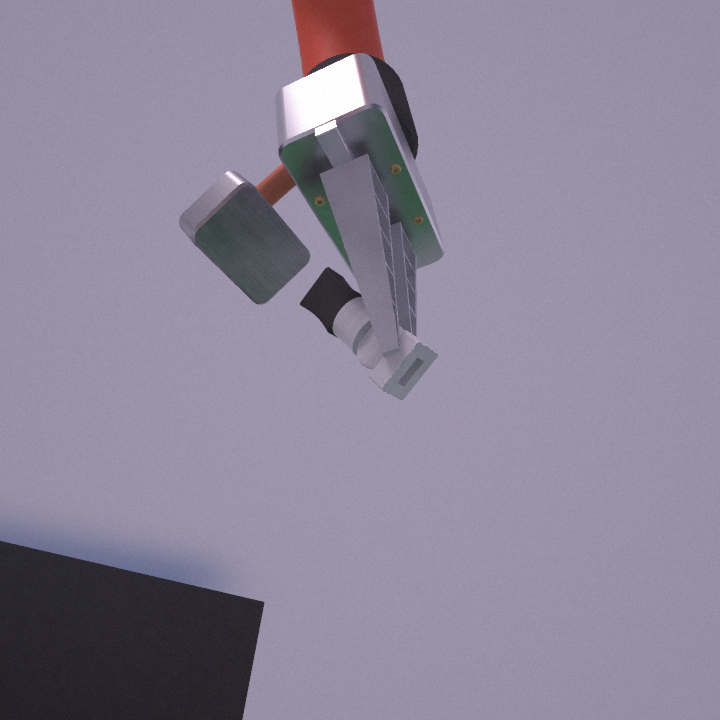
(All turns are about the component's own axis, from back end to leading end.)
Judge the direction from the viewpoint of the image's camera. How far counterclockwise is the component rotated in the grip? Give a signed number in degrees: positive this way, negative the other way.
16
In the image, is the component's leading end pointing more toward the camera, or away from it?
Toward
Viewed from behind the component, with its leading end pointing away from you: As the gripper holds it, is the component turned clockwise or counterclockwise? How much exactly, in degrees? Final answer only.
Clockwise, 16°
